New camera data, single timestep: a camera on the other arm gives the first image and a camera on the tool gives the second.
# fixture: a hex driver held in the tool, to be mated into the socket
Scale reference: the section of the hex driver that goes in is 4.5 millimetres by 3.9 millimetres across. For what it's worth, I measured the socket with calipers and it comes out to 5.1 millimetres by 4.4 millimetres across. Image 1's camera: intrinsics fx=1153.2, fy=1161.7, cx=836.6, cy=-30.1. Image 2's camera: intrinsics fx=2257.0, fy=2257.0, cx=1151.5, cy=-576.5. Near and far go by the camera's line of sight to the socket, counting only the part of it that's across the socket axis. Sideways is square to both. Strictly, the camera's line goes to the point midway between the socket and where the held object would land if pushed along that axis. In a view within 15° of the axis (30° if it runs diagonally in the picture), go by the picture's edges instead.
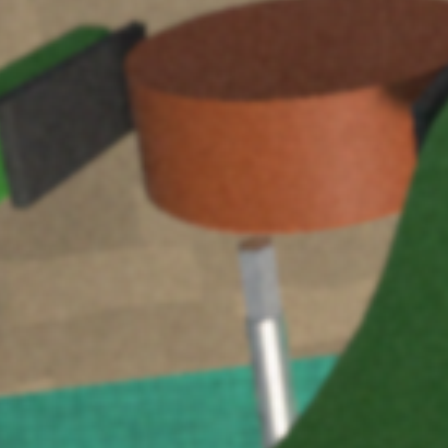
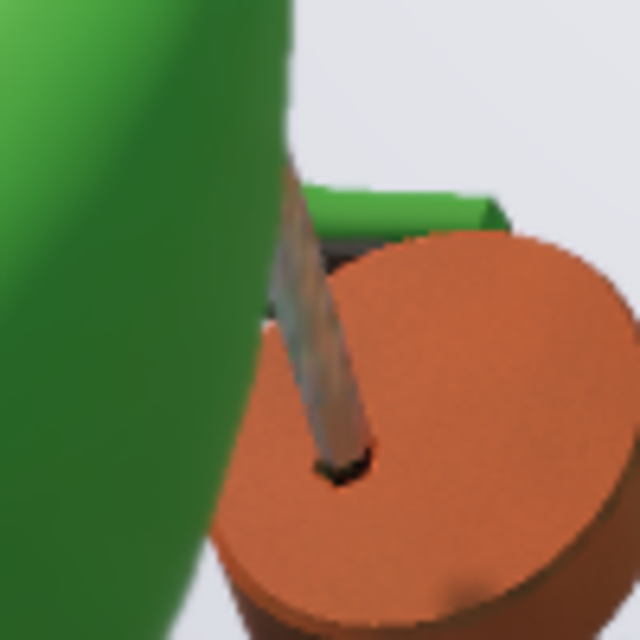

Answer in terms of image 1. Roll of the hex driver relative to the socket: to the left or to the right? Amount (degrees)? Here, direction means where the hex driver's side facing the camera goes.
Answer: Hard to tell from this view: probably between 9.0° left and 25.0° right. I'd look again from closer, or from another side.

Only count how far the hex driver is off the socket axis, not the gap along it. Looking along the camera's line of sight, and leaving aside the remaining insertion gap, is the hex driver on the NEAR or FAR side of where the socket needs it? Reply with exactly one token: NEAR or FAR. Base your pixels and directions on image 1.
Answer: FAR

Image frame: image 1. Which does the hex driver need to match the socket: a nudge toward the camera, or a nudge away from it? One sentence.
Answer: It needs a nudge toward the camera.

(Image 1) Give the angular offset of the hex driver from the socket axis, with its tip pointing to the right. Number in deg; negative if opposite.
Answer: 0.0

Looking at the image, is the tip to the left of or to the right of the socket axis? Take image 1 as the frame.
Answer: Left

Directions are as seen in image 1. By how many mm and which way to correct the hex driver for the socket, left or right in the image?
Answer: 2.6 mm right
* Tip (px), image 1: (255, 242)
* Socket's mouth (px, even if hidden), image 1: (271, 181)
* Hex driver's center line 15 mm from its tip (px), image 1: (268, 347)
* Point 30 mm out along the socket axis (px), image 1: (298, 396)
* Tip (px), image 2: (345, 446)
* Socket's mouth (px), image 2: (346, 458)
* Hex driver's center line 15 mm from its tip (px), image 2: (316, 347)
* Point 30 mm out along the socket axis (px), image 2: (287, 261)
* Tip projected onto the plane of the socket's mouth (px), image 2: (363, 506)
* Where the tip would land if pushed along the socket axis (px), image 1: (245, 170)

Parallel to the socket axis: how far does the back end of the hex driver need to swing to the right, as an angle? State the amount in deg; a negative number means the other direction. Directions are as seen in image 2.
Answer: -0.1
